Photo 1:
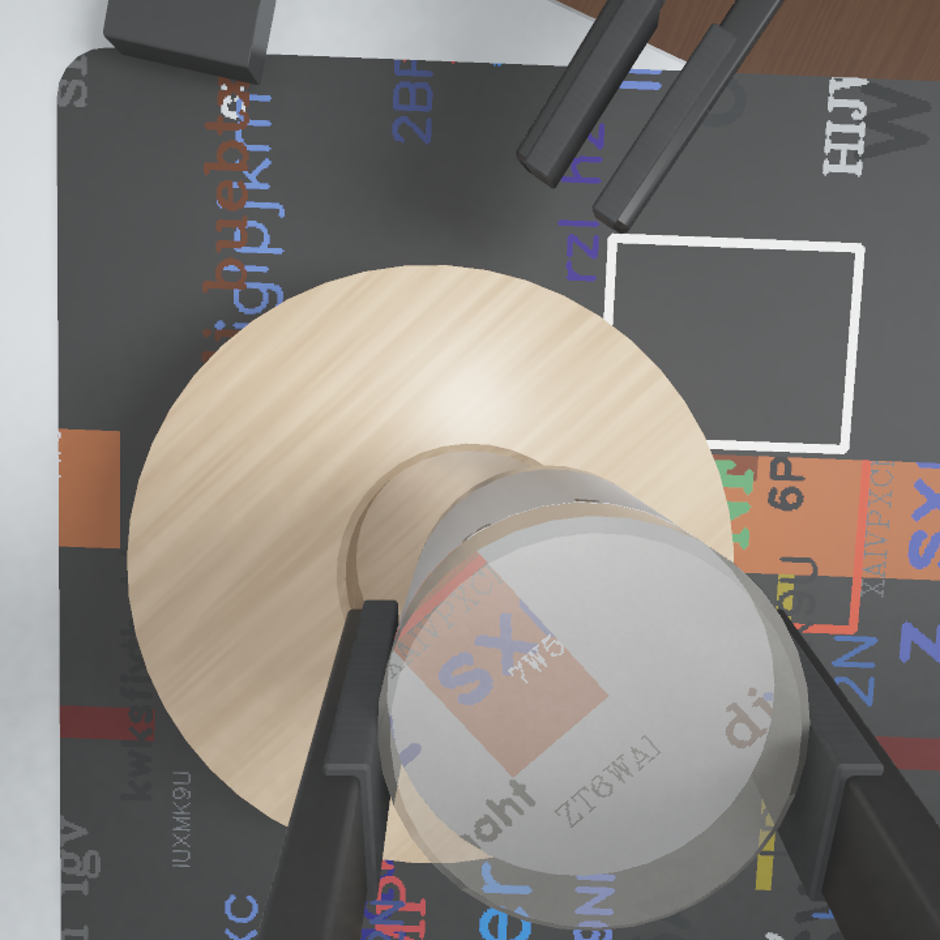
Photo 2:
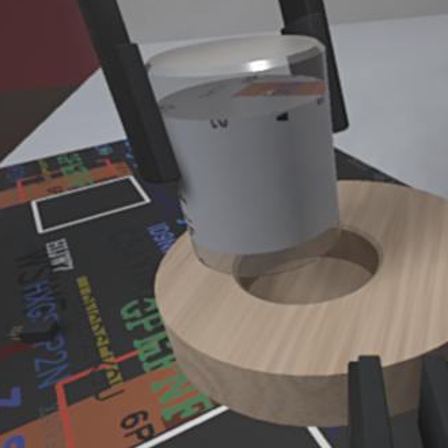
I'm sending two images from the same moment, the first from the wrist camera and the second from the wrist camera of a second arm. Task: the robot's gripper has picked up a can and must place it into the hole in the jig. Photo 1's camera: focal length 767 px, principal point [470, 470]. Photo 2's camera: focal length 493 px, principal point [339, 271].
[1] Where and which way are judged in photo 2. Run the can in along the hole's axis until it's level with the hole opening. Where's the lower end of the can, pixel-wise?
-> [274, 271]

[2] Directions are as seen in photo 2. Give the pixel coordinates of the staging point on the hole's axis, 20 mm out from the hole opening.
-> [303, 219]

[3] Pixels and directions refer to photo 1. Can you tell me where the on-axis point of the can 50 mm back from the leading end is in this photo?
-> [572, 672]

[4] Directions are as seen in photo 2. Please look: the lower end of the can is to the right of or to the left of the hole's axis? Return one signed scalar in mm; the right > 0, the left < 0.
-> -15.8

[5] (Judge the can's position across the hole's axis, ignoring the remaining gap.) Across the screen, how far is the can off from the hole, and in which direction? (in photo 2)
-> 15.8 mm to the left

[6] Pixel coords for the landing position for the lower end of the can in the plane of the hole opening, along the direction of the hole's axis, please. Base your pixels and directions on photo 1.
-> [538, 578]

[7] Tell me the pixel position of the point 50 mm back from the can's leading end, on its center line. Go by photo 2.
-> [247, 120]

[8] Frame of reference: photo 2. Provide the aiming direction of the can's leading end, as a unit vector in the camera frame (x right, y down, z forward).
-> [0.08, 0.83, 0.55]

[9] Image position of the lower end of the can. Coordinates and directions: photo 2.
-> [268, 238]

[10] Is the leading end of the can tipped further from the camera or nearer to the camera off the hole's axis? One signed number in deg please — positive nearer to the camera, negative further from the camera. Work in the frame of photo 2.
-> 1

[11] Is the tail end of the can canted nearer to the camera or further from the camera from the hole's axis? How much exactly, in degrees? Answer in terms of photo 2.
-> further, 1°

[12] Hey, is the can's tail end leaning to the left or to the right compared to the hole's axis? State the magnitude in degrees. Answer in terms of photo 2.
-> left, 1°

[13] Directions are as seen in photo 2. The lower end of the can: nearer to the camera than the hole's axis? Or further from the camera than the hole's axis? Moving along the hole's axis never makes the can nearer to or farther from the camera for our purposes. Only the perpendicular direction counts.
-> nearer

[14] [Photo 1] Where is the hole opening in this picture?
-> [470, 577]

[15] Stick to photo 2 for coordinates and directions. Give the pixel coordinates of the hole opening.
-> [307, 257]

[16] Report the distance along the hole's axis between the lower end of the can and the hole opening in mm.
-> 17.0 mm

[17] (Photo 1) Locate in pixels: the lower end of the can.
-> [544, 594]

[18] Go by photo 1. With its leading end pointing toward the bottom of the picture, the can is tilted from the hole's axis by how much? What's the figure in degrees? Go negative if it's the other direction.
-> -1
